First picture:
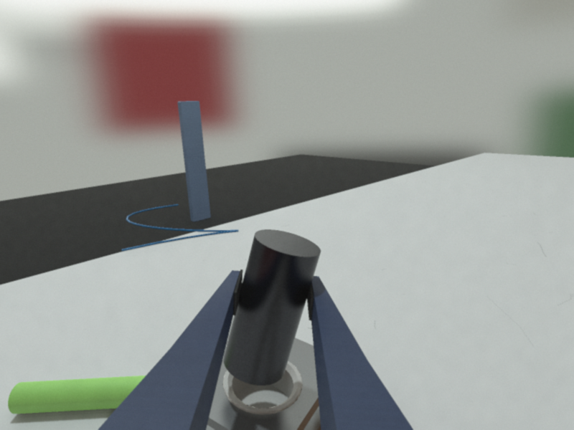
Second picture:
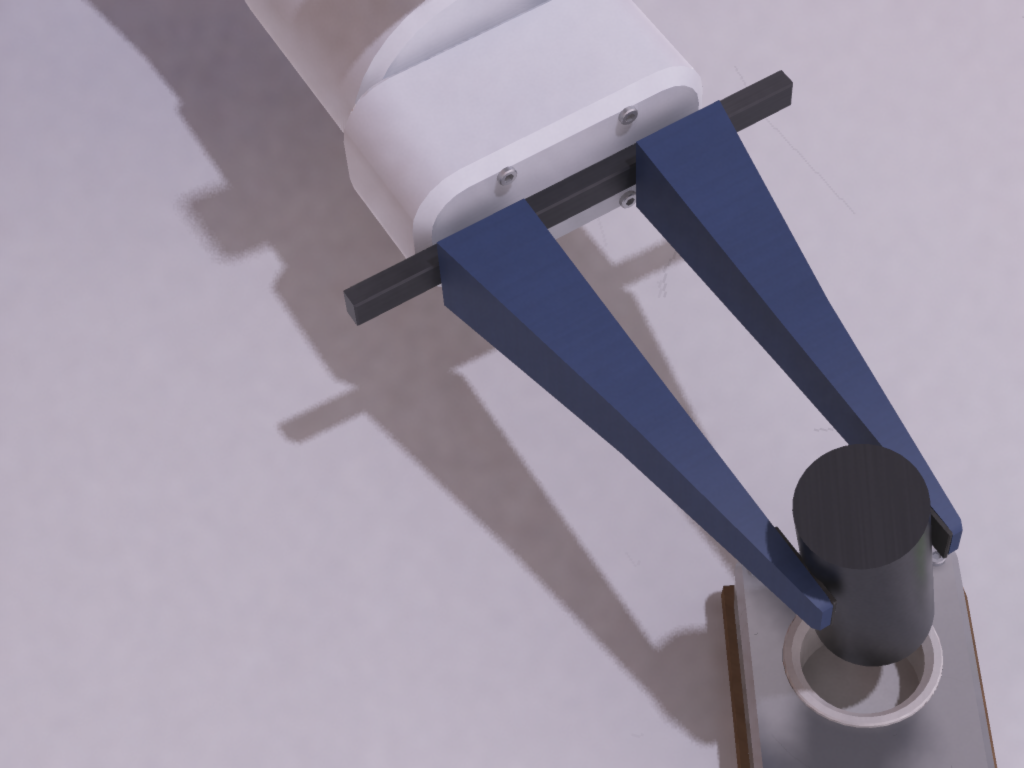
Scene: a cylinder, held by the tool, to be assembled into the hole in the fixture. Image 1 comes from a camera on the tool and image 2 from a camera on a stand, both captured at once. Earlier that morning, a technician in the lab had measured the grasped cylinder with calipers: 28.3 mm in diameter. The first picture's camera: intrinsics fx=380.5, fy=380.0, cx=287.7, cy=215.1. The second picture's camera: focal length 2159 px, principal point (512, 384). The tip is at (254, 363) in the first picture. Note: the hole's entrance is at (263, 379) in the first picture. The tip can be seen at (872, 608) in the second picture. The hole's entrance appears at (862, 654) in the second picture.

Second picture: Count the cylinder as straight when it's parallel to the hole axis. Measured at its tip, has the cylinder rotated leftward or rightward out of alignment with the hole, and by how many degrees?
Rightward, 4°

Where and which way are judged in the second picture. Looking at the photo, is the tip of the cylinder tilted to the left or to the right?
To the right.

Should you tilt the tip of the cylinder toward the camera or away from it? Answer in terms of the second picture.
toward

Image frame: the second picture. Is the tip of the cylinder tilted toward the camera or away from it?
away

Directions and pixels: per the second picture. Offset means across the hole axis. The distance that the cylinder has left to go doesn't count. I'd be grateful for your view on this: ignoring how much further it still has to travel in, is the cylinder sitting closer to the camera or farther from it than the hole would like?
farther

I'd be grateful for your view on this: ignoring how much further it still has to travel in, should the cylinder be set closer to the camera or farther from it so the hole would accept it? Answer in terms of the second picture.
closer
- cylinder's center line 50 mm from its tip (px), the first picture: (282, 262)
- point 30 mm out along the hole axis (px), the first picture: (266, 326)
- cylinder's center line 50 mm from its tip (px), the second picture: (862, 523)
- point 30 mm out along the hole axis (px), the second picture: (869, 586)
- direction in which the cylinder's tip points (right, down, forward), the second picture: [0.19, 0.45, 0.87]
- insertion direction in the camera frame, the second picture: [0.08, 0.60, 0.80]
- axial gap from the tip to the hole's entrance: 12 mm
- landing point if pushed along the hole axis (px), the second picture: (869, 635)
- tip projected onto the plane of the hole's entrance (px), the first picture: (253, 384)
